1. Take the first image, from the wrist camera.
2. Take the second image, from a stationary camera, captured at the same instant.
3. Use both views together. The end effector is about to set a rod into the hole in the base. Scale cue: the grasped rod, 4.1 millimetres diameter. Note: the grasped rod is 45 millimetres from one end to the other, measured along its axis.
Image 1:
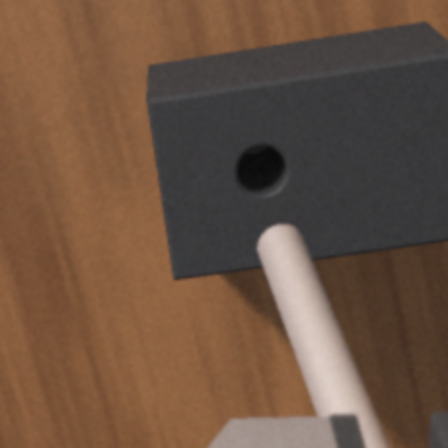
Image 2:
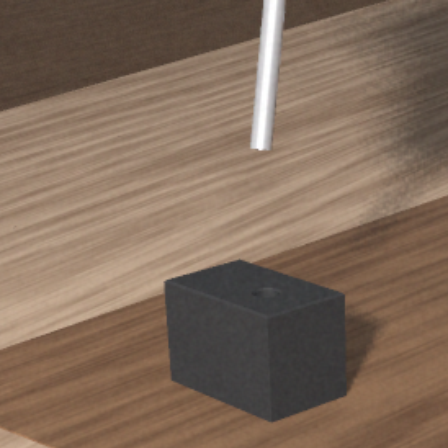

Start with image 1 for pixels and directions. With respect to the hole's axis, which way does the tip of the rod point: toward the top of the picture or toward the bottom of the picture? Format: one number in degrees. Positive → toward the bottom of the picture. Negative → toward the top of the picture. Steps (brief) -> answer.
Tip at [280, 245]
20 mm back along its center line: [332, 378]
If it were straight, that would be at [300, 320]
The difference has a component of 61.1 px toward the bottom of the picture
At about 12.46 px/mm, that's 61.1 / 12.46 = 4.9 mm
Its tail end leans asin(4.9 / 20) = 14° that way, so its tip points toward the top of the picture
So: -14
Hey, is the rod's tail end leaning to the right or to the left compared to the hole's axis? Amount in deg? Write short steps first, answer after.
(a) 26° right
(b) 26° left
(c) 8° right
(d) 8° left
Tip at [280, 245]
20 mm back along its center line: [332, 378]
If it were straight, that would be at [300, 320]
The difference has a component of 37.1 px to the right
At about 13.28 px/mm, that's 37.1 / 13.28 = 2.8 mm
Its tail end leans asin(2.8 / 20) = 8° that way, so its tip points to the left
So: c
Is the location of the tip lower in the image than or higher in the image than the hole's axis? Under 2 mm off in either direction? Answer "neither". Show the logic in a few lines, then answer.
Tip at [280, 245], hole at [262, 171]
Gap along the axis ≈ 27.3 mm
Pushed straight in, it lands at [261, 171]
Its miss has a component of 0.0 px toward the top of the picture
Scale that way ≈ 9.51 px/mm
Offset = 0.0 / 9.51 = 0.0 mm
So: neither
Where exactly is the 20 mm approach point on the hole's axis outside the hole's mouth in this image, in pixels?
[275, 222]
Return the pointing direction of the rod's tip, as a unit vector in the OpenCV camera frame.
[-0.11, -0.62, 0.78]
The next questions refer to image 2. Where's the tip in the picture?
[260, 149]
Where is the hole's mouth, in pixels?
[266, 292]
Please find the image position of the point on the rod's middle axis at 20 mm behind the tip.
[271, 35]
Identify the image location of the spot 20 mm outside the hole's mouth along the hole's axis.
[262, 189]
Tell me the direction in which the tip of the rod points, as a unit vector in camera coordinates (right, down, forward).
[-0.11, 0.96, 0.26]
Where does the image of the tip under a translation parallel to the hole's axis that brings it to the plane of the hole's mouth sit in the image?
[266, 292]
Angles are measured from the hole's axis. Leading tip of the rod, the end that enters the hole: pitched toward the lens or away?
Toward the lens
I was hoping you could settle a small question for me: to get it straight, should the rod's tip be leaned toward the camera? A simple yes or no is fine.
No
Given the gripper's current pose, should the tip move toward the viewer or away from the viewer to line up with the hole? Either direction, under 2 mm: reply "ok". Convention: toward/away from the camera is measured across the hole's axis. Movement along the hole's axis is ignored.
ok
